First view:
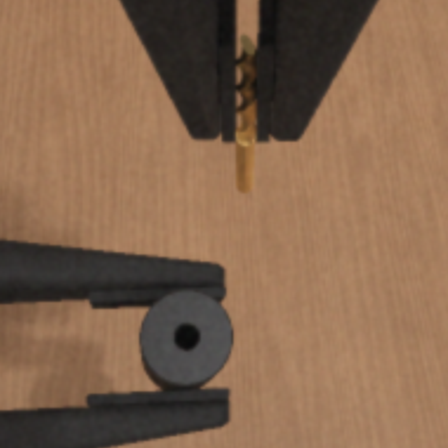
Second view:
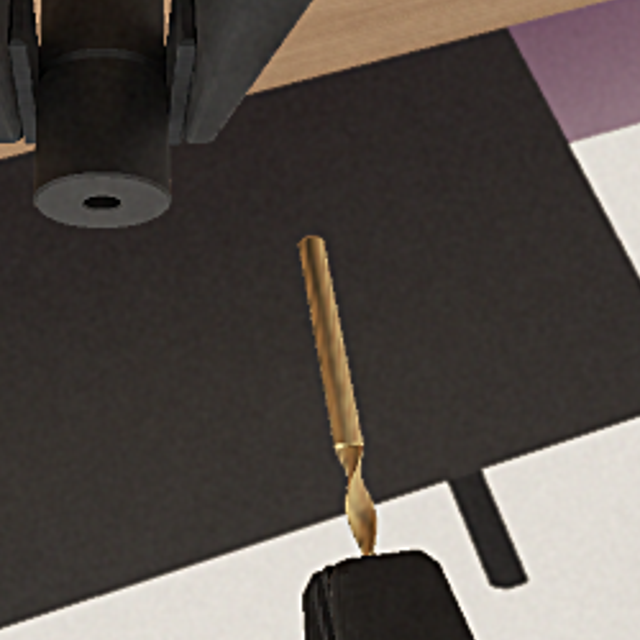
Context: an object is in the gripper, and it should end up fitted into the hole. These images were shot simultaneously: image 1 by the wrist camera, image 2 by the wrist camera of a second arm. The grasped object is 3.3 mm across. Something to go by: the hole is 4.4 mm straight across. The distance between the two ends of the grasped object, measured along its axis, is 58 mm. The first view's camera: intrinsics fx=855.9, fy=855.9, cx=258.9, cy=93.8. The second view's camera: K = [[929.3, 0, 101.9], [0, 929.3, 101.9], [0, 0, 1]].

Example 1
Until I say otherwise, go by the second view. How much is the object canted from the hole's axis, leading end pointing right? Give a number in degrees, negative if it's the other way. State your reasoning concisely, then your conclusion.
Leading end at [310, 240]
30 mm back along its center line: [356, 484]
If it were straight, that would be at [338, 489]
The difference has a component of 15.0 px right
At about 9.02 px/mm, that's 15.0 / 9.02 = 1.7 mm
Its tail end leans asin(1.7 / 30) = 3° that way, so its leading end points left
Answer: -3

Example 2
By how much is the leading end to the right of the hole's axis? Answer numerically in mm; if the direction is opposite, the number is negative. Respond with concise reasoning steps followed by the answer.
Leading end at [310, 240], hole at [102, 204]
Gap along the axis ≈ 0.4 mm
Pushed straight in, it lands at [310, 237]
Its miss has a component of 205.1 px right
Scale that way ≈ 8.06 px/mm
Offset = 205.1 / 8.06 = 25.4 mm
Answer: 25.4

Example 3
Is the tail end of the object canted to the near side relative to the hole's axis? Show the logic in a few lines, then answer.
If it were straight, the object would be seen about 70° from end-on
It's seen about 66° from end-on
Its tail end leans 70 - 66 = 4° to the near side, so its leading end points to the far side
Answer: yes

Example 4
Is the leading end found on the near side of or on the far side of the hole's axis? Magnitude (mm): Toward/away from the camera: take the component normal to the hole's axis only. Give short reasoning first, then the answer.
Leading end at [310, 240], hole at [102, 204]
Gap along the axis ≈ 0.4 mm
Pushed straight in, it lands at [310, 237]
Its miss has a component of 42.9 px to the far side
Scale that way ≈ 2.93 px/mm
Offset = 42.9 / 2.93 = 14.6 mm
Answer: 14.6 mm to the far side

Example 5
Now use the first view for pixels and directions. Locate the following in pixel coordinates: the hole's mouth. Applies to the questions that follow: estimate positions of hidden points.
[186, 336]

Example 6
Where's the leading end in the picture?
[244, 185]

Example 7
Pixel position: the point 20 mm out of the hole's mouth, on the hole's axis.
[191, 323]

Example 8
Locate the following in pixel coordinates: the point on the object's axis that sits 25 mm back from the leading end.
[245, 137]

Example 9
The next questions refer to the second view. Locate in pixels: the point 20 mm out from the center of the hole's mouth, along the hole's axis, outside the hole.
[102, 374]

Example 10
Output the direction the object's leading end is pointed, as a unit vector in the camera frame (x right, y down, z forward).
[-0.04, -0.83, 0.56]

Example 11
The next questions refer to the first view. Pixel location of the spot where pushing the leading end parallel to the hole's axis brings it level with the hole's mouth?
[244, 186]

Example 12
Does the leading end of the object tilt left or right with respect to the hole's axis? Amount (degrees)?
5° right
